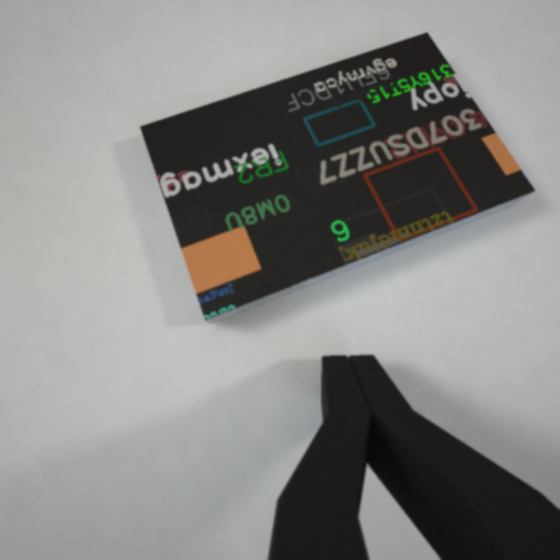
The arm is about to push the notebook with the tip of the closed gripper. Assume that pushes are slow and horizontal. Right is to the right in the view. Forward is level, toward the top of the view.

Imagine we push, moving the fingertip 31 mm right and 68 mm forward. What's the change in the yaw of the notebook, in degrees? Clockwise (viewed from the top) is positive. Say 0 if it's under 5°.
-19

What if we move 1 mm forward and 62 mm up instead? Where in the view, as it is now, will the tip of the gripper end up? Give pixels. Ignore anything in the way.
(426, 392)
